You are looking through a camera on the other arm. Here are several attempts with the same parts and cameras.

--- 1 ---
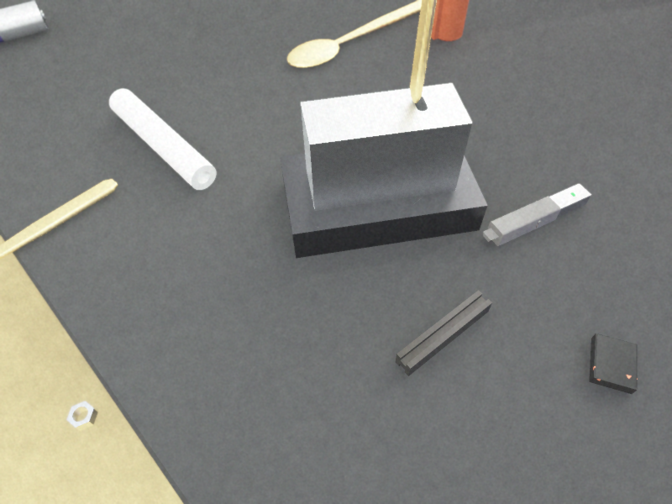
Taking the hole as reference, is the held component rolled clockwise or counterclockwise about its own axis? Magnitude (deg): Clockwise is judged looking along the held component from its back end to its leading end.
clockwise, 0.2°
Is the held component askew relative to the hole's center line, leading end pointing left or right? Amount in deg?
left, 0.9°
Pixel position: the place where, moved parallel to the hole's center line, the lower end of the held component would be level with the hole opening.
(414, 101)
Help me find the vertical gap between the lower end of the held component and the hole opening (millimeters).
0.9 mm

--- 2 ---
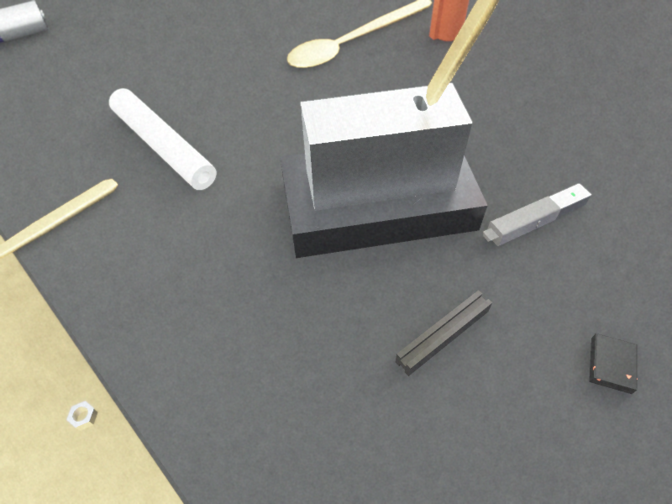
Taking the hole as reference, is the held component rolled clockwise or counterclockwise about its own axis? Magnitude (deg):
clockwise, 0.7°
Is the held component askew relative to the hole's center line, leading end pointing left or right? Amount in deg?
left, 17.4°
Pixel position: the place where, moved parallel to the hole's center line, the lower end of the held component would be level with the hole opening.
(427, 107)
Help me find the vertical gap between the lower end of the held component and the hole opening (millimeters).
3.6 mm

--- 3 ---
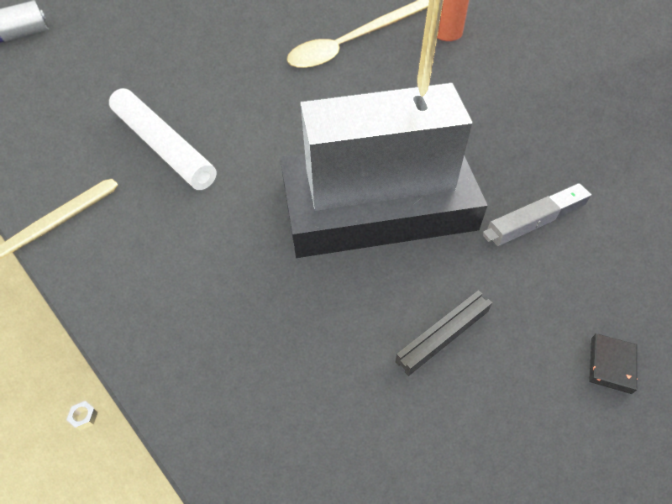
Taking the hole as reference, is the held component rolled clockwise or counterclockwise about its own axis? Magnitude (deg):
clockwise, 4.7°
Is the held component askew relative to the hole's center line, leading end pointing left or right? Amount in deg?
left, 0.7°
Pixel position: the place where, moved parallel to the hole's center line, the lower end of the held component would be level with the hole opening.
(420, 102)
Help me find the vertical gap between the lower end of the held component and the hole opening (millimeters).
5.9 mm

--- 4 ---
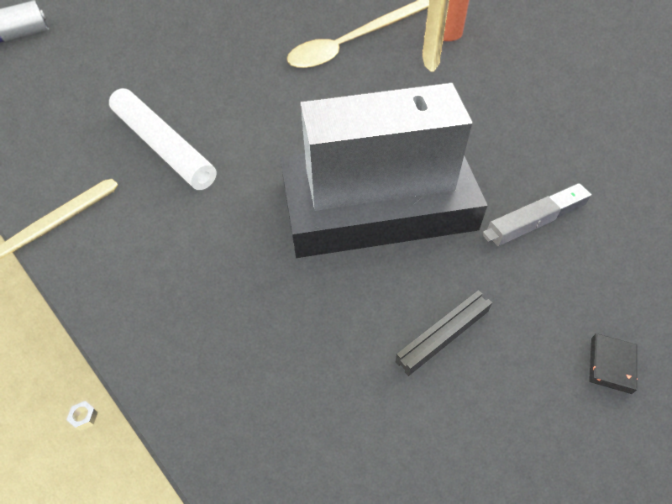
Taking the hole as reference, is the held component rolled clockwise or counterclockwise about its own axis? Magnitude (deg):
counterclockwise, 17.7°
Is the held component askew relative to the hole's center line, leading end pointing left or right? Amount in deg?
right, 0.5°
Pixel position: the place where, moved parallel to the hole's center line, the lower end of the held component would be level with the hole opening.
(424, 102)
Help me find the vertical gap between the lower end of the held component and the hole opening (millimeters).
18.5 mm

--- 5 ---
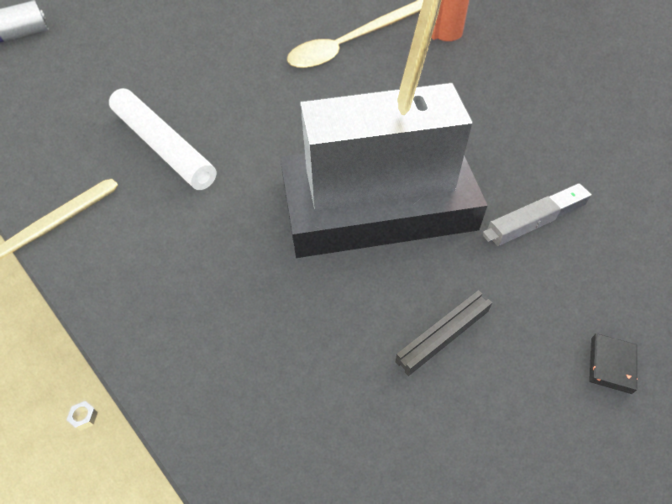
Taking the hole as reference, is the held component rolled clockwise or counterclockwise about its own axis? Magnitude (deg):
counterclockwise, 5.6°
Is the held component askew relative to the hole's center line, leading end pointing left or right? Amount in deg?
left, 7.9°
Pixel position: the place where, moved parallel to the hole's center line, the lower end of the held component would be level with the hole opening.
(401, 115)
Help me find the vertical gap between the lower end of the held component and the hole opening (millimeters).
2.4 mm

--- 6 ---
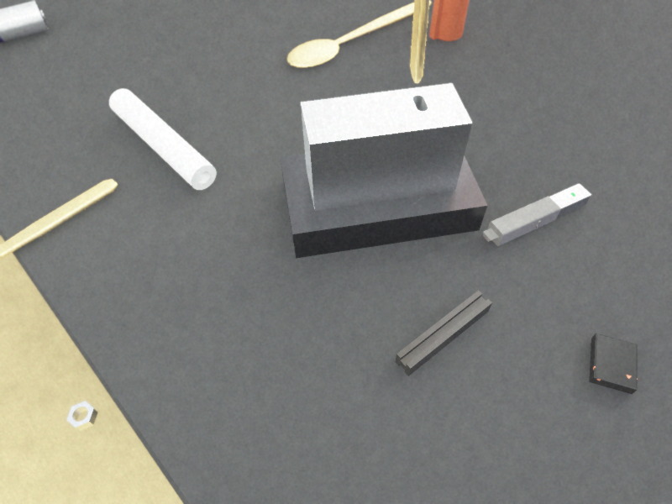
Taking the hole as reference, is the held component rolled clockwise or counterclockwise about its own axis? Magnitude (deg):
0.0°
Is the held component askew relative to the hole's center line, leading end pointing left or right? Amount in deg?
right, 2.3°
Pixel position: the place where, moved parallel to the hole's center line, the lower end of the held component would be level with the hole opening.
(411, 114)
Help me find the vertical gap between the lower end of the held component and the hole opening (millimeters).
18.6 mm

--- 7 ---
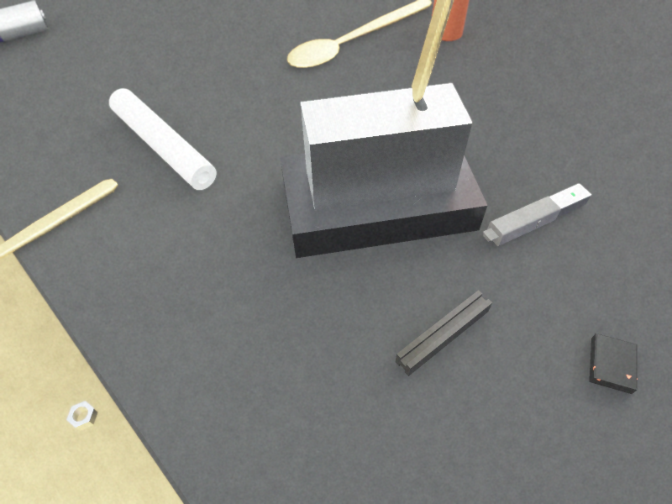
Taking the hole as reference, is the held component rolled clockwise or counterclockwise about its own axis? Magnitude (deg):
counterclockwise, 1.0°
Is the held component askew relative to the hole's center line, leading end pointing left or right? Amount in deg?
left, 8.5°
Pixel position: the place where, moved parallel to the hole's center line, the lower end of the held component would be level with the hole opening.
(415, 101)
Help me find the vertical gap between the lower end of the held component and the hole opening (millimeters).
1.5 mm
